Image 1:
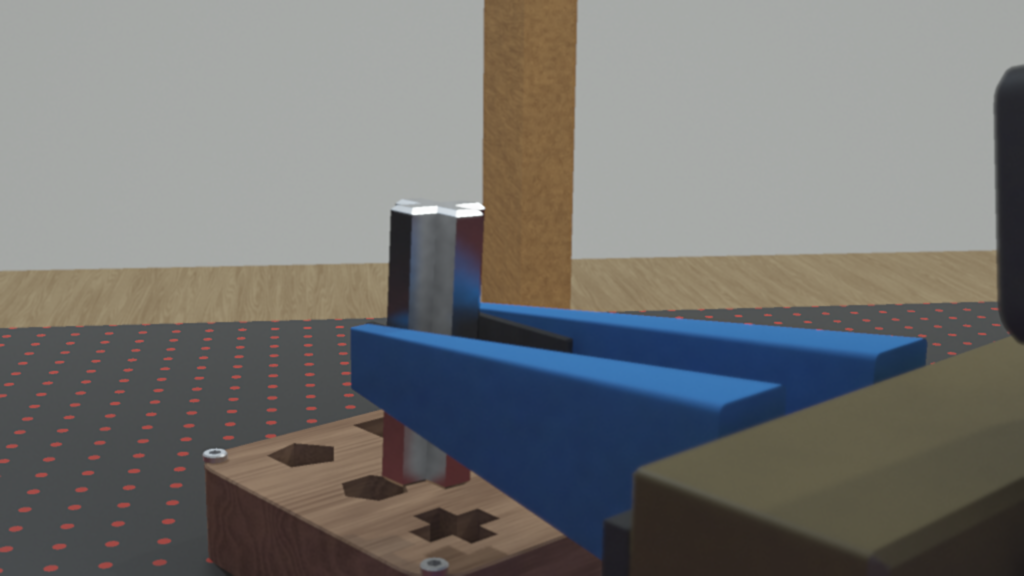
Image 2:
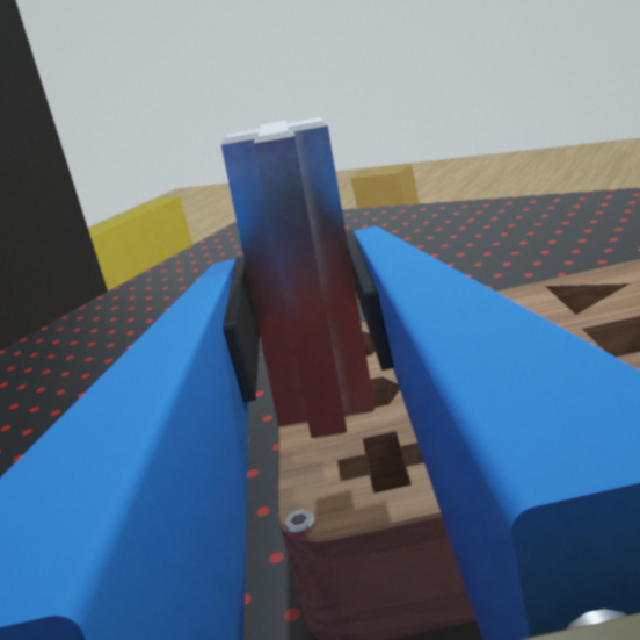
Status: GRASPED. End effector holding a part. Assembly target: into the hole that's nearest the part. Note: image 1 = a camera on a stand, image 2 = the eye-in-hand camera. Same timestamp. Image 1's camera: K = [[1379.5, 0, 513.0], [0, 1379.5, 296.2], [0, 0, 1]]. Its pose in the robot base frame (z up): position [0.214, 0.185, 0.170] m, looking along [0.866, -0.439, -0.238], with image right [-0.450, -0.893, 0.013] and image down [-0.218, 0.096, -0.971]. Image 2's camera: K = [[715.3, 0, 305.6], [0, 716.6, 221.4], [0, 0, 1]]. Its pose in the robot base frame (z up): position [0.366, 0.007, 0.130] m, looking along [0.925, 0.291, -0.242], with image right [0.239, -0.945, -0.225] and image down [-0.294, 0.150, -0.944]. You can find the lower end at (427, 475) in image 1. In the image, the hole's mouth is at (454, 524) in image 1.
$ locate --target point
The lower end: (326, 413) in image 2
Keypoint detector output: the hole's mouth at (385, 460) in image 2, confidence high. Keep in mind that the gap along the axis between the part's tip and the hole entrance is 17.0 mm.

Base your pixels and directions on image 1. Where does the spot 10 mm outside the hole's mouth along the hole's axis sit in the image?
(454, 488)
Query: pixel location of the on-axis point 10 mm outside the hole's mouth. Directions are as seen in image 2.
(377, 424)
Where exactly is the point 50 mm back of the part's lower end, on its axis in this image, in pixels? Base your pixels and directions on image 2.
(288, 208)
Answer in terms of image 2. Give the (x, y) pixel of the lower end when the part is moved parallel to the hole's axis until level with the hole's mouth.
(341, 476)
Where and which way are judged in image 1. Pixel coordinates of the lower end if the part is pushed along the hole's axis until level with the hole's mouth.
(427, 539)
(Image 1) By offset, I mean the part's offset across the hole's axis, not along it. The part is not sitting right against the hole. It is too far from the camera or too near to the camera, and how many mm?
Too near to the camera, by 9 mm.
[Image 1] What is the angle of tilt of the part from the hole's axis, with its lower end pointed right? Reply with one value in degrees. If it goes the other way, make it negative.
-2.3
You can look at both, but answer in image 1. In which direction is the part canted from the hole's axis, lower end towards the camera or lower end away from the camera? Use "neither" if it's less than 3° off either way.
neither
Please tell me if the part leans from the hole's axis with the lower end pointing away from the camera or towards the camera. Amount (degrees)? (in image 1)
towards, 2.0°
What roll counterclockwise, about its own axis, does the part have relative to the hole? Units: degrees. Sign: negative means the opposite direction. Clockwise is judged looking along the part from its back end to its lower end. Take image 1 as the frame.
0.6
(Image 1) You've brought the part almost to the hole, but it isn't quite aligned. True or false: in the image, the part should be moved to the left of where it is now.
False
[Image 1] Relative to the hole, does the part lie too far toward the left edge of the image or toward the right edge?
It lies too far toward the left edge.
